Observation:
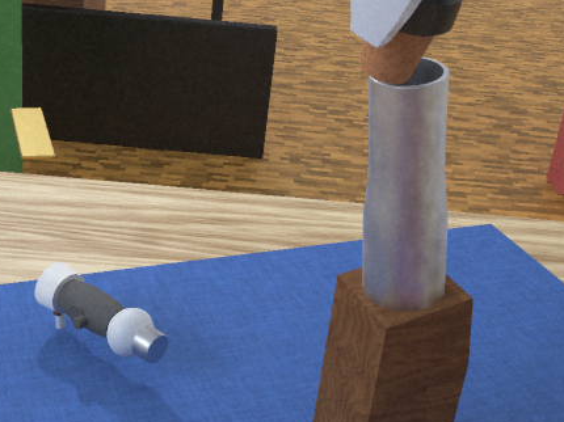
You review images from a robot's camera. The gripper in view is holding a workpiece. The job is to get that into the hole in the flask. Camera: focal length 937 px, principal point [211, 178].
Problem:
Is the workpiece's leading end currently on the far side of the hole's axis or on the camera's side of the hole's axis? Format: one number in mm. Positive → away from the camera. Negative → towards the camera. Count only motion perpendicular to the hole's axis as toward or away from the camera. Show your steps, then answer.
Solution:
Leading end at [384, 70], hole at [408, 71]
Gap along the axis ≈ 2.3 mm
Pushed straight in, it lands at [384, 77]
Its miss has a component of 6.5 px towards the camera
Scale that way ≈ 1.41 px/mm
Offset = 6.5 / 1.41 = 4.6 mm
So: -4.6
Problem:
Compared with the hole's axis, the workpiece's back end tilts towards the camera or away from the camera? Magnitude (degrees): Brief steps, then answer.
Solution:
If it were straight, the workpiece would be seen about 66° from end-on
It's seen about 64° from end-on
Its back end leans 66 - 64 = 2° towards the camera, so its leading end points away from the camera
So: towards, 2 degrees
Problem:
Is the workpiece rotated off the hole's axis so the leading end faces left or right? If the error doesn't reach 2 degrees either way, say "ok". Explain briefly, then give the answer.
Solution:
Leading end at [384, 70]
10 mm back along its center line: [395, 40]
If it were straight, that would be at [384, 38]
The difference has a component of 10.3 px right
At about 3.57 px/mm, that's 10.3 / 3.57 = 2.9 mm
Its back end leans asin(2.9 / 10) = 17° that way, so its leading end points left
So: left
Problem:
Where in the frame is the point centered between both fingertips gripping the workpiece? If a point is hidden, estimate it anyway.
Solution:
[407, 17]
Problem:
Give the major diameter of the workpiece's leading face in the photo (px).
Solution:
52 px
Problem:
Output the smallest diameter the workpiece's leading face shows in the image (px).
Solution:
23 px
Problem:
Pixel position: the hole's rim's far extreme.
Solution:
[408, 57]
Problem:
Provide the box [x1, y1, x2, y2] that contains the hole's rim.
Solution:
[374, 57, 443, 85]
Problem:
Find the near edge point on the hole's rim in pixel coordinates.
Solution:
[408, 85]
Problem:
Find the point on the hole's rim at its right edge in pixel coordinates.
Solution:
[443, 70]
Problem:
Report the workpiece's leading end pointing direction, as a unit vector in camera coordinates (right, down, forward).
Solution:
[-0.19, 0.79, 0.58]
